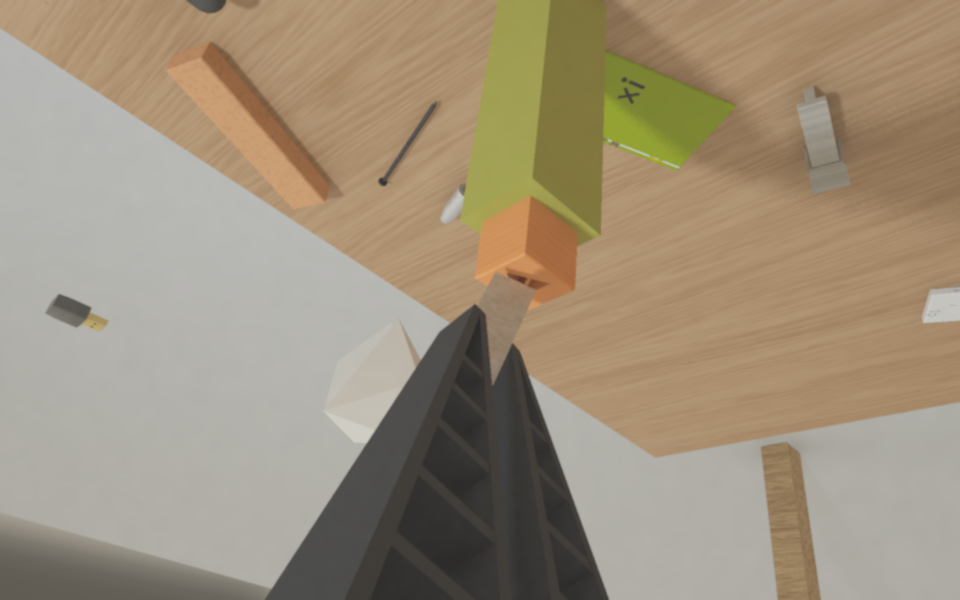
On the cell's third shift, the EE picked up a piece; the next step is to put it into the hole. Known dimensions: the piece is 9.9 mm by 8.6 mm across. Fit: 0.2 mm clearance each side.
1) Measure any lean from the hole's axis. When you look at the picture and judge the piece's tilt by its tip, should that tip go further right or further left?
The tip should go further left.
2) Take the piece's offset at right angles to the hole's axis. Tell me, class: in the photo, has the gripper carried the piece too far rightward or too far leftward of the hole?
It has carried it too far leftward.
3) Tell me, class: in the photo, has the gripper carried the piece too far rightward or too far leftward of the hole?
It has carried it too far leftward.
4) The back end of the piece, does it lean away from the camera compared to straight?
No
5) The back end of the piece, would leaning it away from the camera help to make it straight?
Yes
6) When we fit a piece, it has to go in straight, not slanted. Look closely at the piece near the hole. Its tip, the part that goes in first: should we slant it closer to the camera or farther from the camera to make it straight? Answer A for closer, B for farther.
A
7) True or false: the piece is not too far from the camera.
True
